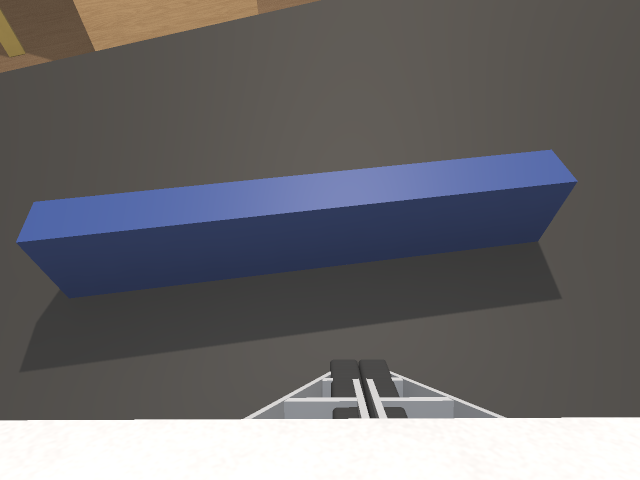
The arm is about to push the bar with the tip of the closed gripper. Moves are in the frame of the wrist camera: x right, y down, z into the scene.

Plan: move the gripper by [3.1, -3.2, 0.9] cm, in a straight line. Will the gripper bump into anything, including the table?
No

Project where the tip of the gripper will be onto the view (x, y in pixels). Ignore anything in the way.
[455, 264]

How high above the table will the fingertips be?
2.4 cm
